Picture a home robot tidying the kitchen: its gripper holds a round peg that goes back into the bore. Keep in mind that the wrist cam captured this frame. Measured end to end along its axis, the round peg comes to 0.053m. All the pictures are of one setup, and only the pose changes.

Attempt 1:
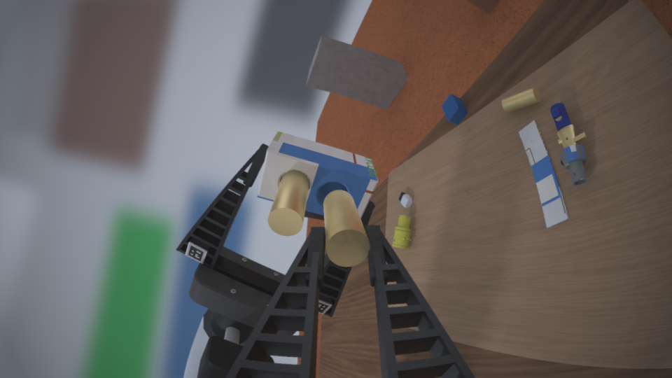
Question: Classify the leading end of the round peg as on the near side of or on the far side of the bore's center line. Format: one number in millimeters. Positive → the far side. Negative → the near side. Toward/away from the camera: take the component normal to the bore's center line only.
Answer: -2
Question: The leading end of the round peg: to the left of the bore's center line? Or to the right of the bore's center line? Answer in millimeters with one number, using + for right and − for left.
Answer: 3
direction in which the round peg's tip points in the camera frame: [-0.07, -0.30, 0.95]

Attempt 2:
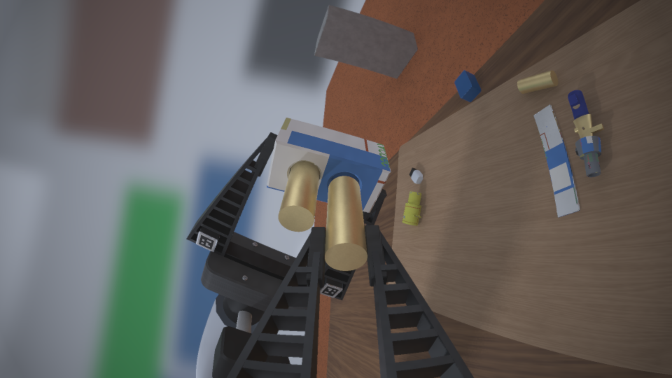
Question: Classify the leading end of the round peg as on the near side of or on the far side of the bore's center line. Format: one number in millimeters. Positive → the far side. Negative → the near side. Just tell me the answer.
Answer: -6
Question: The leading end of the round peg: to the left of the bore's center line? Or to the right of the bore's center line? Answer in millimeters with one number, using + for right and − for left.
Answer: 0
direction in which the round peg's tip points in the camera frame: [0.01, -0.56, 0.83]

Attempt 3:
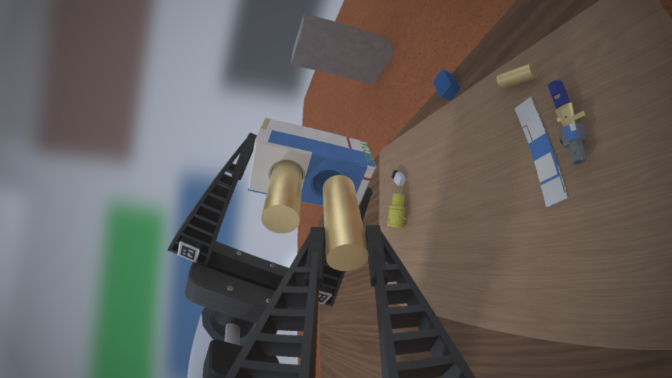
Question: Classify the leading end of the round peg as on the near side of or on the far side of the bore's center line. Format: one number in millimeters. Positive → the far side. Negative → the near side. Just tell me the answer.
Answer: -1
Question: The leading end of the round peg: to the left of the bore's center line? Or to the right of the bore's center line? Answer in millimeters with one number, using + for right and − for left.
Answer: 6
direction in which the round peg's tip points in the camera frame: [-0.07, -0.58, 0.81]

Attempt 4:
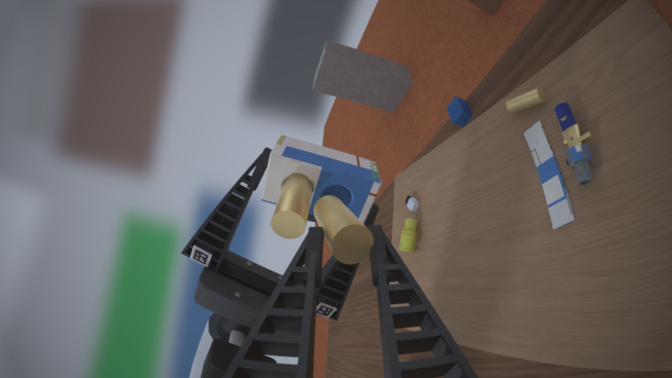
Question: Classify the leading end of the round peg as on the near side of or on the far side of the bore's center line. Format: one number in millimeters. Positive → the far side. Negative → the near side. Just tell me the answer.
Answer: 0
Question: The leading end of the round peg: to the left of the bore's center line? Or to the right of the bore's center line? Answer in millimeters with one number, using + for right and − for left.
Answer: -5
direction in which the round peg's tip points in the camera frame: [-0.22, -0.21, 0.95]

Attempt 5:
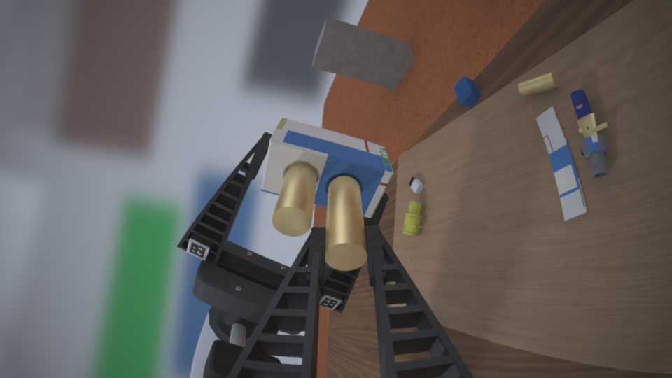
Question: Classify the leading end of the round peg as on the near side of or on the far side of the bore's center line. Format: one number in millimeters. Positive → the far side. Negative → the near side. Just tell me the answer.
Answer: 0
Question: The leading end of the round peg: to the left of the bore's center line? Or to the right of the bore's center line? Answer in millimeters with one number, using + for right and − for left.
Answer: 0
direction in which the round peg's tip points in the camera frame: [0.01, -0.56, 0.83]

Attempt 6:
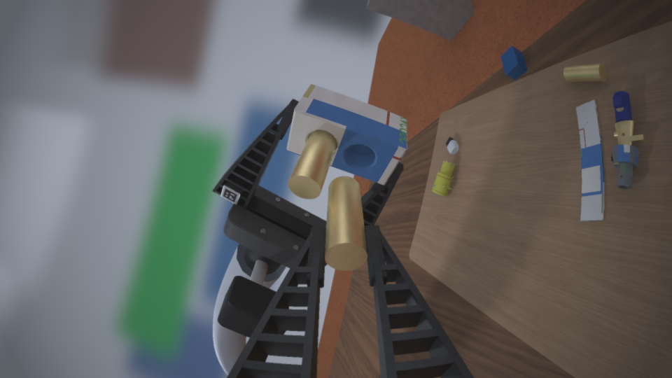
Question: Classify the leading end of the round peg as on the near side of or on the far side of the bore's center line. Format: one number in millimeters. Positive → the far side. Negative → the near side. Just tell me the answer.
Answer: 4
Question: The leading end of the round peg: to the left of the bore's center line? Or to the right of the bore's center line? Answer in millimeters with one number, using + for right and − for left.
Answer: -5
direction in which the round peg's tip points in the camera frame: [0.01, -0.56, 0.83]

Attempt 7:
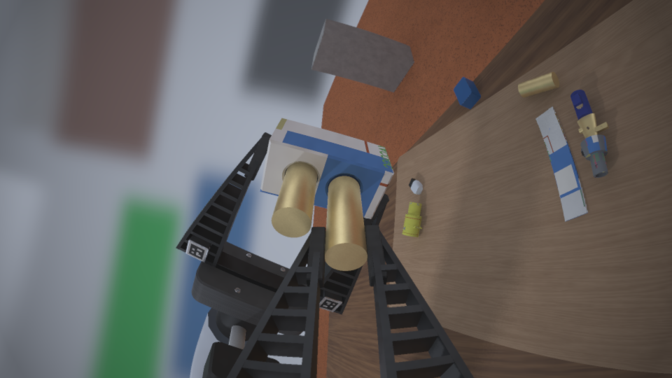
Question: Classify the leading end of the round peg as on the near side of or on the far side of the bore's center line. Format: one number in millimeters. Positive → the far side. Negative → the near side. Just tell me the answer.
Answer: 0
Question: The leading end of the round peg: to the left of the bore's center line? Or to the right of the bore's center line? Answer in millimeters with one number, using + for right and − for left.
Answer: 0
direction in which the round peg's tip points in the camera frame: [0.01, -0.56, 0.83]

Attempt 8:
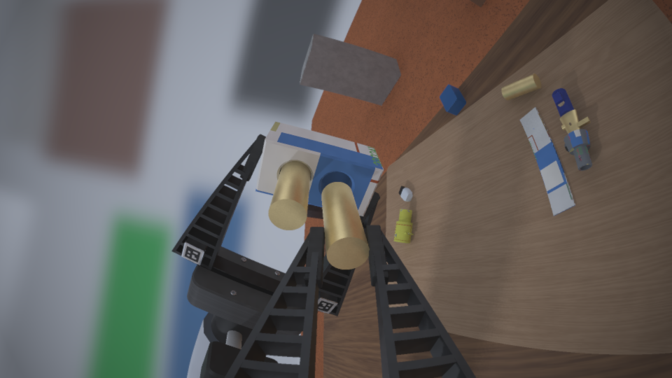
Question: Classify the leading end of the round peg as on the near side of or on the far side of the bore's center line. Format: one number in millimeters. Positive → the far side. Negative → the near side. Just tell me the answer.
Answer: 2
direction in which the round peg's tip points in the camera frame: [-0.09, -0.45, 0.89]
